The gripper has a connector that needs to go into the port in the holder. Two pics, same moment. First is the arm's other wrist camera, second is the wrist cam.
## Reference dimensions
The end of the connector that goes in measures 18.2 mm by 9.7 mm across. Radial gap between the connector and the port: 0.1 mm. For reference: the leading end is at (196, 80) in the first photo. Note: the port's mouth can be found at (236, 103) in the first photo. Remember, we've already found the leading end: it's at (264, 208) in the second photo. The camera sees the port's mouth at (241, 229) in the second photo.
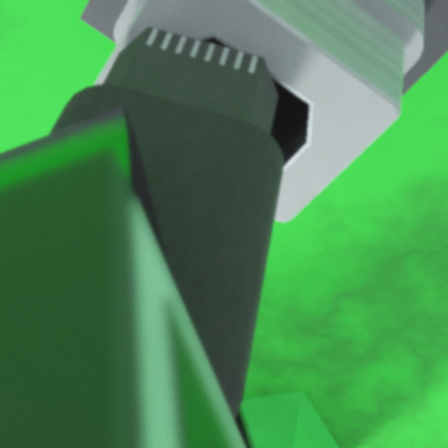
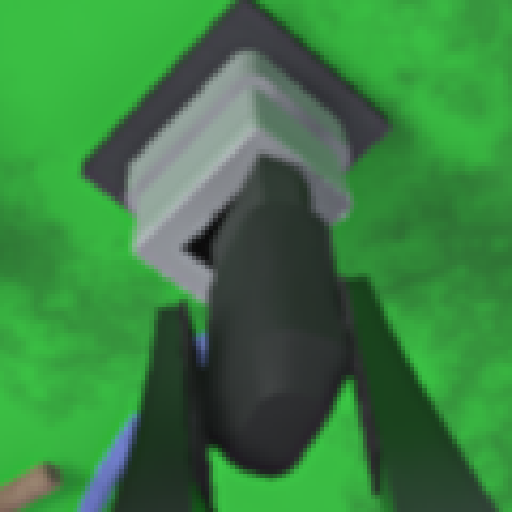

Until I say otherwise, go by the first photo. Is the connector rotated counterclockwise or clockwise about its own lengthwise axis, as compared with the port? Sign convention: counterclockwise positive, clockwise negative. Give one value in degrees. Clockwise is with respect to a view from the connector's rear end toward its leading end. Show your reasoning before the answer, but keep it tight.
Across its leading end, its midline runs from (118, 59) to (275, 102)
Matched to the port, that would run from (126, 35) to (262, 123)
So it's rolled about 20° counterclockwise
Answer: 20
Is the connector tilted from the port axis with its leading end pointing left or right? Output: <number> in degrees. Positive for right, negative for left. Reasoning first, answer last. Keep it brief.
Leading end at (196, 80)
10 mm back along its center line: (178, 129)
If it were straight, that would be at (174, 127)
The difference has a component of 4.6 px right
At about 9.76 px/mm, that's 4.6 / 9.76 = 0.5 mm
Its rear end leans asin(0.5 / 10) = 3° that way, so its leading end points left
Answer: -3
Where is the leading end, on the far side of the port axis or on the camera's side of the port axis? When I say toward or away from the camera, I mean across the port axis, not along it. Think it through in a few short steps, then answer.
The first photo: leading end at (196, 80), port at (236, 103)
The second photo: leading end at (264, 208), port at (241, 229)
Let g be the gap along the axis, d the offset away from the first photo's camera, and s the offset to the right in the first photo
s ≈ -5.2 mm
In the first photo it looks -0.9 mm out along the axis: 0.51 g + 0.86 d + 0.05 s = -0.9
In the second photo it looks -2.8 mm out along the axis: 0.53 g - 0.47 d + 0.71 s = -2.8
Solving: g = 0.7 mm, d = -1.1 mm
Answer: camera's side
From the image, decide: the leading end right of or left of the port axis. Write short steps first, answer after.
Leading end at (196, 80), port at (236, 103)
Gap along the axis ≈ 0.6 mm
Pushed straight in, it lands at (197, 77)
Its miss has a component of 45.8 px left
Scale that way ≈ 8.88 px/mm
Offset = 45.8 / 8.88 = 5.2 mm
Answer: left
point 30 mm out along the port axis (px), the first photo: (171, 279)
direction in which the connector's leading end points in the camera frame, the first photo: [0.25, -0.71, 0.66]
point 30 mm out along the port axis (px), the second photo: (252, 350)
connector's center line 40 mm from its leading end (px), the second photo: (275, 389)
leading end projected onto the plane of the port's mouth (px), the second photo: (264, 206)
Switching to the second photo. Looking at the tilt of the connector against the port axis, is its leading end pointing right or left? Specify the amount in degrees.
right, 2°
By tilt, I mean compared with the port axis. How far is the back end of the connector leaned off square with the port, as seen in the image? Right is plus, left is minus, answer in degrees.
-2°
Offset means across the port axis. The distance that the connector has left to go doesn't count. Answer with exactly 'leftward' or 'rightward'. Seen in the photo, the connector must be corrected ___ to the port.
leftward
